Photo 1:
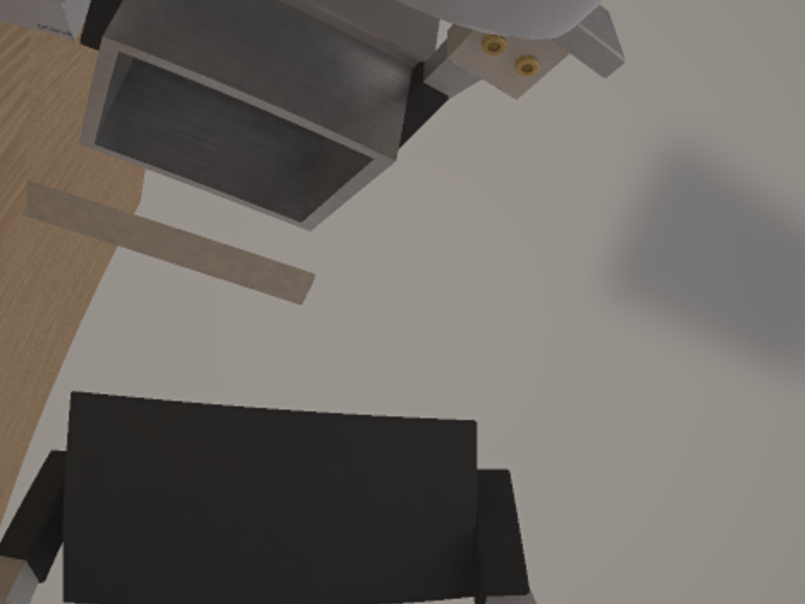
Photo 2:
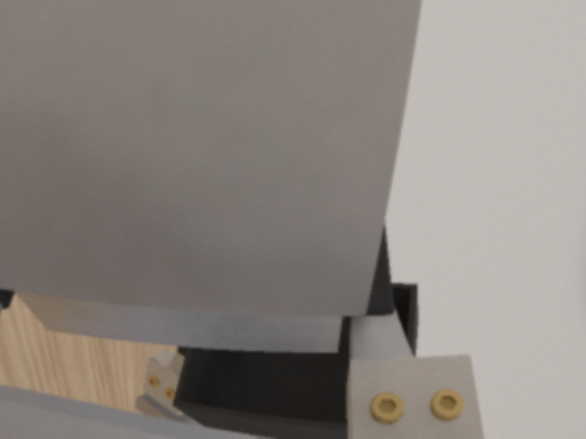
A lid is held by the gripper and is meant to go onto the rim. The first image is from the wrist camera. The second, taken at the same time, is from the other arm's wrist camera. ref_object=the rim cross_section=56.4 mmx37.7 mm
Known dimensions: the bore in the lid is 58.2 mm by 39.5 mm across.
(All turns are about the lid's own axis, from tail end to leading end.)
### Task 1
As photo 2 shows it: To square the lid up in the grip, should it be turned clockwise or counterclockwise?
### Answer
clockwise
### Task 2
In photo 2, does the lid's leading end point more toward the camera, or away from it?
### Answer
toward
